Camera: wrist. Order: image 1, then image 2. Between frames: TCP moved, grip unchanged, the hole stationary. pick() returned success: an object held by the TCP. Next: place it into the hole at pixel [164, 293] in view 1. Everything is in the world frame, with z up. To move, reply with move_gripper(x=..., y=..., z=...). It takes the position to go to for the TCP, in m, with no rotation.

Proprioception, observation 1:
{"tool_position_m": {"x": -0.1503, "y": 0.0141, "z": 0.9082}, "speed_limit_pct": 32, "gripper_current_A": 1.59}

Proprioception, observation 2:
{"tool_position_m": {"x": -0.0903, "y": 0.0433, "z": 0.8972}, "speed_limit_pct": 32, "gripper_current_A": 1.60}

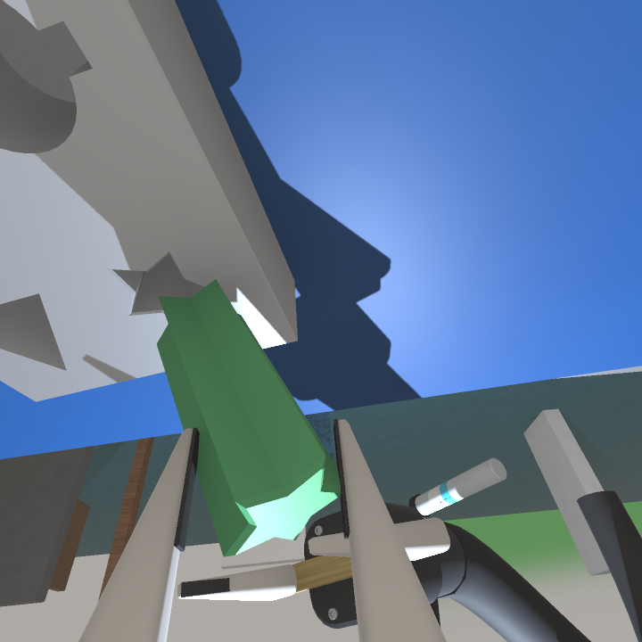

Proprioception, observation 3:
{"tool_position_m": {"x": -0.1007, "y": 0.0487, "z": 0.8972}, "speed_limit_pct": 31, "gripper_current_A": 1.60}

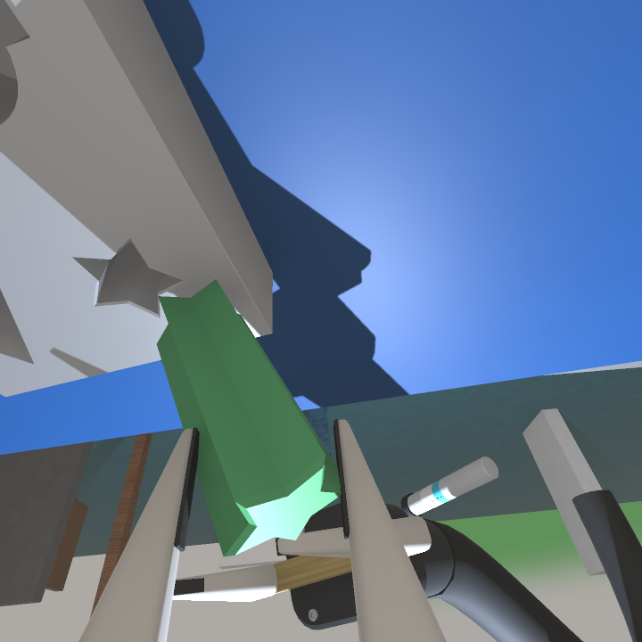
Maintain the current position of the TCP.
move_gripper(x=-0.1007, y=0.0487, z=0.8972)
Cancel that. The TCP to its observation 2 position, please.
move_gripper(x=-0.0903, y=0.0433, z=0.8972)
